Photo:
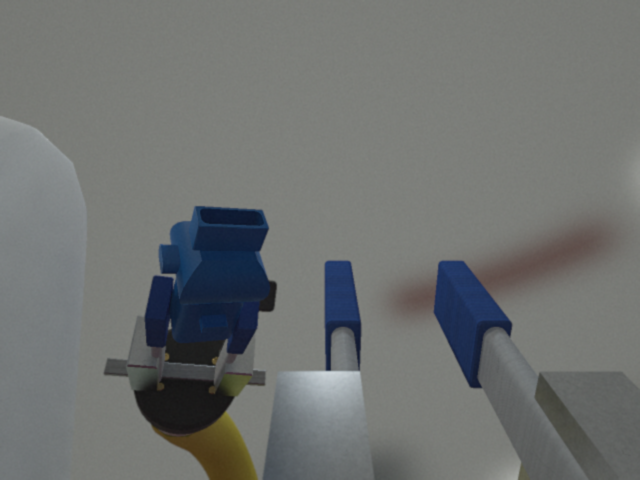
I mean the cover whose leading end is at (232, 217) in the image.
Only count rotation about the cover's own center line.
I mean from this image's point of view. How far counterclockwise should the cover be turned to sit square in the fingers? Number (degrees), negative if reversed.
-14.6
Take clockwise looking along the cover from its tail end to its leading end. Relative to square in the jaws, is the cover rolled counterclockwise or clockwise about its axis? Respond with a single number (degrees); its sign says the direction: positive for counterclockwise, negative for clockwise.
-14.6
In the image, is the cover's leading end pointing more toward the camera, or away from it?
toward
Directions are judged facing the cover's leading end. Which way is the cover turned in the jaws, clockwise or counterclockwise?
counterclockwise
